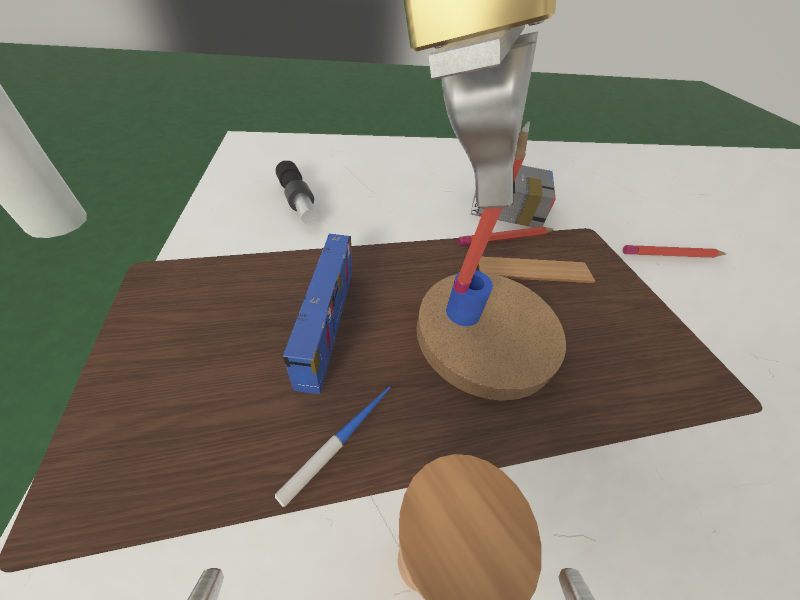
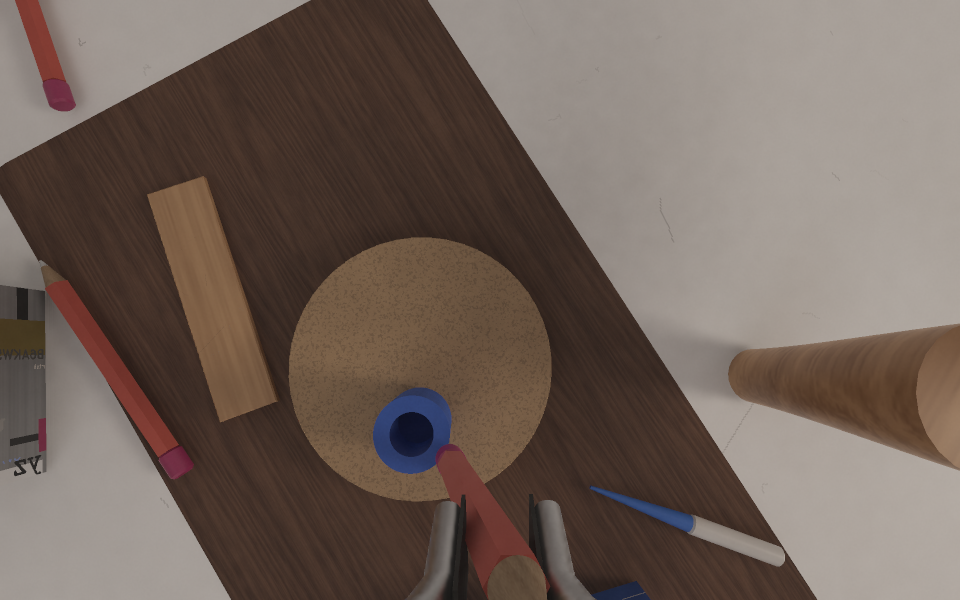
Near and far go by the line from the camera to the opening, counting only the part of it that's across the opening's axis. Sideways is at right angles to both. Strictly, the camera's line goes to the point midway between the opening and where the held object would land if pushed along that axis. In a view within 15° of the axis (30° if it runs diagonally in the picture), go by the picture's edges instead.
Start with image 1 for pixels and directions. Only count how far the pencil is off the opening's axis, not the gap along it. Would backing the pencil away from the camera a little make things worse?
No
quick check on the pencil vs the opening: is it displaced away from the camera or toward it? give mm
toward the camera, 13.6 mm
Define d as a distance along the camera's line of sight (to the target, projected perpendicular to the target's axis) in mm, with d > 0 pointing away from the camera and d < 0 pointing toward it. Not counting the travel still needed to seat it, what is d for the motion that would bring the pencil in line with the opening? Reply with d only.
13.6
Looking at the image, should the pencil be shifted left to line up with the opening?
No
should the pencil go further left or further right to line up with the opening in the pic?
further right
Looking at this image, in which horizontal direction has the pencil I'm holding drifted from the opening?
To the left.
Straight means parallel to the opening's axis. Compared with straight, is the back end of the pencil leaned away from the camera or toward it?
Toward the camera
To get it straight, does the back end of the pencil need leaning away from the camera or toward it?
Away from the camera
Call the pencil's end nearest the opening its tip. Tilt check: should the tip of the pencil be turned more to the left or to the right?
right
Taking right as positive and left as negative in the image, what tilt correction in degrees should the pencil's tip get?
3°
